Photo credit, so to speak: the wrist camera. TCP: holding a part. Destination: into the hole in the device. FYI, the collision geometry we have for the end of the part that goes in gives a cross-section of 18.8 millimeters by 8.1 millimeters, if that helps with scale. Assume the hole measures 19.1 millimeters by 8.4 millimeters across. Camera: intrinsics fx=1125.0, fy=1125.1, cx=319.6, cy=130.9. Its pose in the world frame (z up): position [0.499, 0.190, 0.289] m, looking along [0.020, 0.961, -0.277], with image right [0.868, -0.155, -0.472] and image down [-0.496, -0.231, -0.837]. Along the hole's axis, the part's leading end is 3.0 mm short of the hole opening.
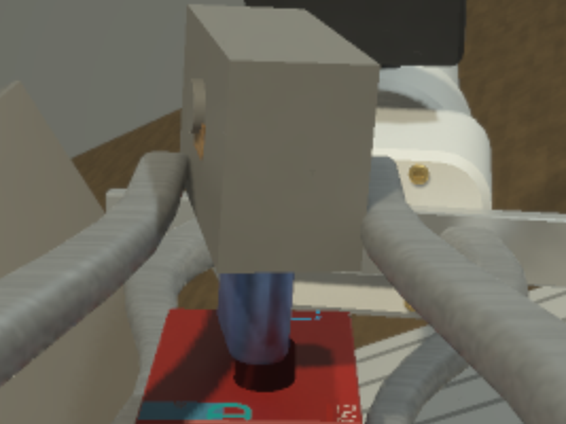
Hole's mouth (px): (265, 361)
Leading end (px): (251, 335)
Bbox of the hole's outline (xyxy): [233, 333, 295, 391]
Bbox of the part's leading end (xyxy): [219, 309, 286, 364]
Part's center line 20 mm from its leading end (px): (260, 200)
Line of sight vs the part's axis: 65°
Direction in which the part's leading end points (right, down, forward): [-0.08, 0.97, 0.25]
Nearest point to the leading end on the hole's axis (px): (265, 341)
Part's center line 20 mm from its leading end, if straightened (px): (252, 198)
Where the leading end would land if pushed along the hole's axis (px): (251, 355)

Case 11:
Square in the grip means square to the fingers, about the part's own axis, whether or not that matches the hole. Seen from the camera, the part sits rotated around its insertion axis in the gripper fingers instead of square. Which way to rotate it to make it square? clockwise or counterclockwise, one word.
clockwise

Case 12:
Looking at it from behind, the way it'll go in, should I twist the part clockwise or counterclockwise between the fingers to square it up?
clockwise

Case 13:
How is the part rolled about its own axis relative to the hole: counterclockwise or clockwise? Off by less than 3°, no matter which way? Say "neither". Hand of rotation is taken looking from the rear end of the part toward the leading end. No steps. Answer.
Counterclockwise

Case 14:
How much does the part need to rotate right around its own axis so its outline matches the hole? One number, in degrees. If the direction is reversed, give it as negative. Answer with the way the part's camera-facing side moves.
-13

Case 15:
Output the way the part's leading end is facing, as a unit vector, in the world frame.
[-0.54, 0.03, -0.84]

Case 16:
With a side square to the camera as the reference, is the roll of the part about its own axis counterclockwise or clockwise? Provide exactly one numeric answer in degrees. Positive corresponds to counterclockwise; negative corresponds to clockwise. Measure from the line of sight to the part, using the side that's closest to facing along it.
12

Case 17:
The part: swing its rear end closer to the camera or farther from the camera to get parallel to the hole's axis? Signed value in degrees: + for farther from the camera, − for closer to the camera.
1

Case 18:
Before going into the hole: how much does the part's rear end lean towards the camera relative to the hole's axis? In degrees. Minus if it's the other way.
1

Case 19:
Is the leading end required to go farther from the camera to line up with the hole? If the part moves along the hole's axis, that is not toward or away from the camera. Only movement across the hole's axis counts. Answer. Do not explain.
No

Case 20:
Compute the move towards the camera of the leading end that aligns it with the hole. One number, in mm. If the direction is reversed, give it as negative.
1.9

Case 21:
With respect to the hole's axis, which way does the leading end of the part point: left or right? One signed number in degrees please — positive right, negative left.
-3

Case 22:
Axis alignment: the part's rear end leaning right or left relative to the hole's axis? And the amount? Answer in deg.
3° right

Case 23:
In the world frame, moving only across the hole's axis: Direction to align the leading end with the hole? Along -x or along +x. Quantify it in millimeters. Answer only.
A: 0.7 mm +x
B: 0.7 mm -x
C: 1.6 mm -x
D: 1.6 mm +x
D
